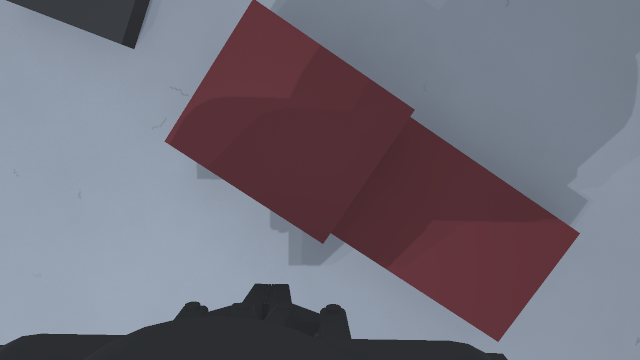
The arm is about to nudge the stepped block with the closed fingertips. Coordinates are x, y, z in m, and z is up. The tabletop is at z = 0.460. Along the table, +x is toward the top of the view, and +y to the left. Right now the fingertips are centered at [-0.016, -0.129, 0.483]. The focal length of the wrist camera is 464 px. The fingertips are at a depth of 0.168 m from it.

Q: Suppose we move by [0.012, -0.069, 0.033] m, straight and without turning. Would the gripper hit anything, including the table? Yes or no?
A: No
